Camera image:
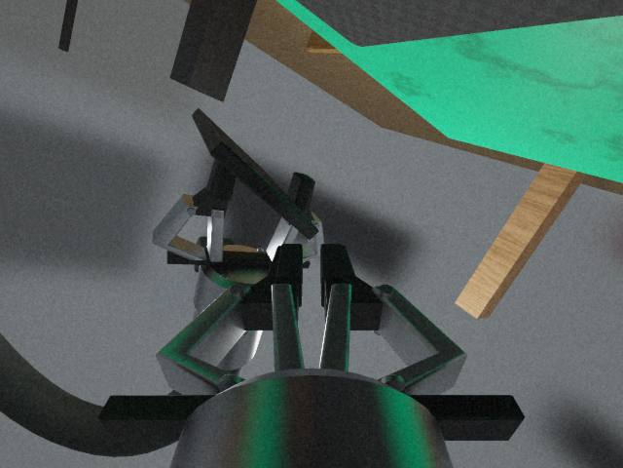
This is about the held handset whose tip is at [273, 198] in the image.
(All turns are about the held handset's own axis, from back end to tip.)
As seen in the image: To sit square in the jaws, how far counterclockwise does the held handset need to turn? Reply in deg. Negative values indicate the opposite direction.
31

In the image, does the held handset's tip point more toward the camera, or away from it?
Toward

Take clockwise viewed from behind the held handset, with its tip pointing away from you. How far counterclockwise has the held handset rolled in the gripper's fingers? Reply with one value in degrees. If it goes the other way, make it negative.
31

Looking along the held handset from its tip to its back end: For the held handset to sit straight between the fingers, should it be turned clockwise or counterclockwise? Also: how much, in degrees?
31° counterclockwise

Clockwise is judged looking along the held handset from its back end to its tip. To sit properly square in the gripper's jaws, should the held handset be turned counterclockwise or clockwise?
Clockwise
